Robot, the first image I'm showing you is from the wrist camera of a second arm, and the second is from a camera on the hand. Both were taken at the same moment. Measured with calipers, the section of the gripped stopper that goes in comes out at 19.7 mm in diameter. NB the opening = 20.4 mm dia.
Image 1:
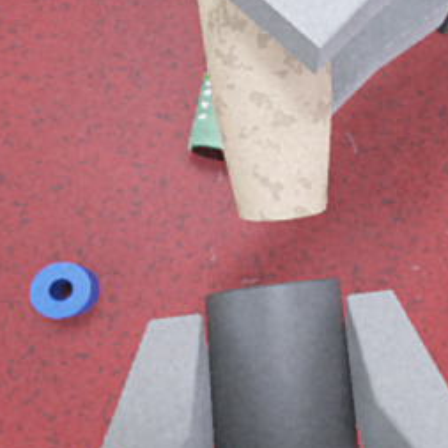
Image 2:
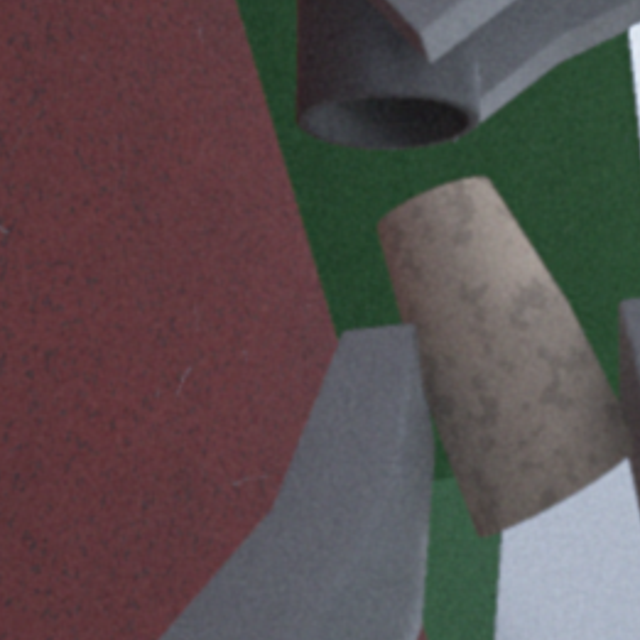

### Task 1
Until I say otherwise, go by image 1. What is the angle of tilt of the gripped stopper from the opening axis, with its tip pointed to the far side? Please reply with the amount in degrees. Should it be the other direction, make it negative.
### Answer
20

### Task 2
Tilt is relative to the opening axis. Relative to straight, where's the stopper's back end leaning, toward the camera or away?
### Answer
It's leaning toward the camera.

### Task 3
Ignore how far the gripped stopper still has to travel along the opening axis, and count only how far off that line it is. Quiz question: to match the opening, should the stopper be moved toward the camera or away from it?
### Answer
Away from it
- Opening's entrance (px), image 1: [273, 286]
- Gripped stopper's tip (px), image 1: [283, 211]
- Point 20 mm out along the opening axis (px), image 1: [263, 177]
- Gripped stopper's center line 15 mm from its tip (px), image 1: [275, 123]
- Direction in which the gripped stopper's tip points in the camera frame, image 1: [0.07, 0.99, 0.13]
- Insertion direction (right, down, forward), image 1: [0.12, 0.97, -0.21]
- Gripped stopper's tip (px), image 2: [435, 205]
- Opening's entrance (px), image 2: [392, 124]
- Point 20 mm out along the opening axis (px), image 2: [396, 272]
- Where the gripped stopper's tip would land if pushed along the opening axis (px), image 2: [431, 114]
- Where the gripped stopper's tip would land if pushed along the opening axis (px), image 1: [290, 283]
